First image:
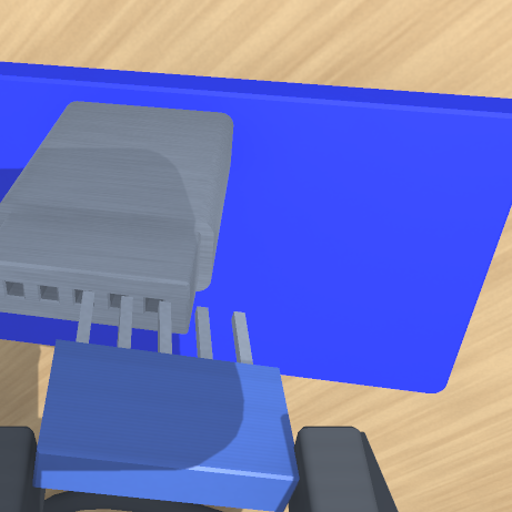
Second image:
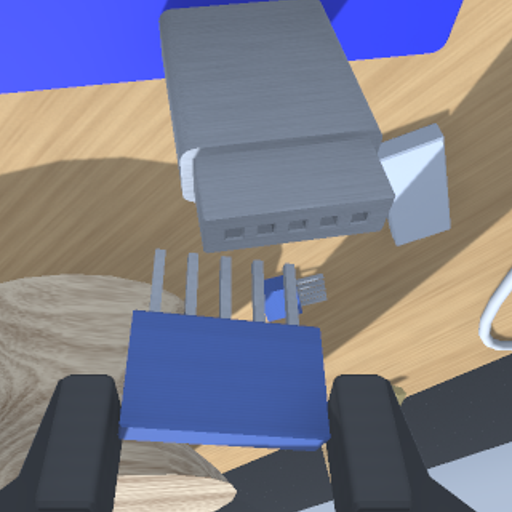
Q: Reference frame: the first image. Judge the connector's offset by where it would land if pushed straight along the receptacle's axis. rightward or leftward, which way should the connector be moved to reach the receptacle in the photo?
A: leftward
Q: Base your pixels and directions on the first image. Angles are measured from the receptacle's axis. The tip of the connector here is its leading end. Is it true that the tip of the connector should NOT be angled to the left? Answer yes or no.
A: yes
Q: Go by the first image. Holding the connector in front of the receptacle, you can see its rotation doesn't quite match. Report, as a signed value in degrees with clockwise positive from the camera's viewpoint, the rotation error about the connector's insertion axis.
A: +10 degrees
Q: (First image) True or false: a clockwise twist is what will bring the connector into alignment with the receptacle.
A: False
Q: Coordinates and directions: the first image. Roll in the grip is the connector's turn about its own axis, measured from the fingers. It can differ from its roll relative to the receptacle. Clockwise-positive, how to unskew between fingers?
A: -11°
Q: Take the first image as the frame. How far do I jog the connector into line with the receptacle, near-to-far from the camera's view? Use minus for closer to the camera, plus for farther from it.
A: +5.7 mm
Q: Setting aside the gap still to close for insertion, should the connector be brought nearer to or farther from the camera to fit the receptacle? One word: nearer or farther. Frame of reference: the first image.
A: farther
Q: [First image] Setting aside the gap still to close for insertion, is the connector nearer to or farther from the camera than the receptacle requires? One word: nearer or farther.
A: nearer
